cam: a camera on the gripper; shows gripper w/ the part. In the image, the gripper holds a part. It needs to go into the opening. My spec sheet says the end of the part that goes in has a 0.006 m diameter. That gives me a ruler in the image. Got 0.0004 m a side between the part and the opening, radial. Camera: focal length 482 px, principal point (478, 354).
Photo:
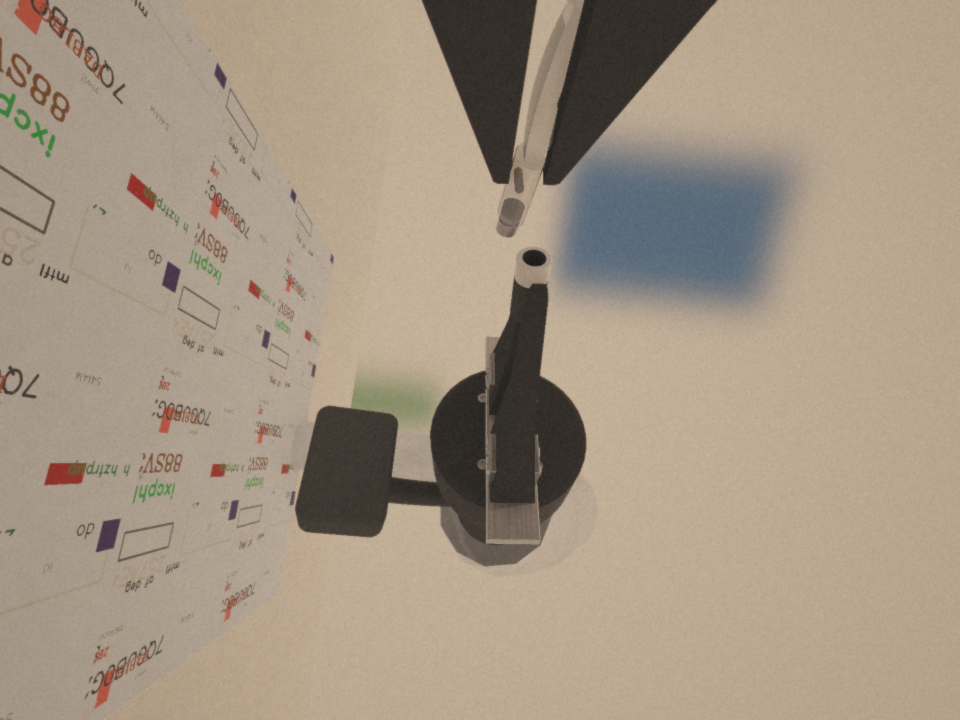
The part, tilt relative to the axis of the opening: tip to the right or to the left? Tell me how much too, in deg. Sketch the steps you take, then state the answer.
Tip at (505, 230)
50 mm back along its center line: (568, 43)
If it were straight, that would be at (523, 37)
The difference has a component of 45.1 px to the right
At about 4.89 px/mm, that's 45.1 / 4.89 = 9.2 mm
Its tail end leans asin(9.2 / 50) = 11° that way, so its tip points to the left
Answer: Left, 11 degrees
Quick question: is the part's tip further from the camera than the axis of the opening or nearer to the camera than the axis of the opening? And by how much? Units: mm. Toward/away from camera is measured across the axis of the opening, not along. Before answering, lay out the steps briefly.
Tip at (505, 230), opening at (534, 257)
Gap along the axis ≈ 1.8 mm
Pushed straight in, it lands at (505, 235)
Its miss has a component of 19.1 px further from the camera
Scale that way ≈ 2.38 px/mm
Offset = 19.1 / 2.38 = 8.0 mm
Answer: Further, 8.0 mm
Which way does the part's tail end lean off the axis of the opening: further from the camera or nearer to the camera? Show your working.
If it were straight, the part would be seen about 50° from end-on
It's seen about 52° from end-on
Its tail end leans 52 - 50 = 2° further from the camera, so its tip points nearer to the camera
Answer: Further
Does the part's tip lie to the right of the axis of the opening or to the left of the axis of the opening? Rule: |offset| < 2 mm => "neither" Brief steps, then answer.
Tip at (505, 230), opening at (534, 257)
Gap along the axis ≈ 1.8 mm
Pushed straight in, it lands at (505, 235)
Its miss has a component of 31.7 px to the left
Scale that way ≈ 3.5 px/mm
Offset = 31.7 / 3.5 = 9.1 mm
Answer: Left
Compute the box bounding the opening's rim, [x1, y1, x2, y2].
[522, 249, 546, 266]
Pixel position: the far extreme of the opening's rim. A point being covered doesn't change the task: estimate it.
(535, 249)
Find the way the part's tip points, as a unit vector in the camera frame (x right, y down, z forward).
[-0.21, 0.57, 0.79]
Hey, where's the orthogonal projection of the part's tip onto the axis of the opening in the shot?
(535, 253)
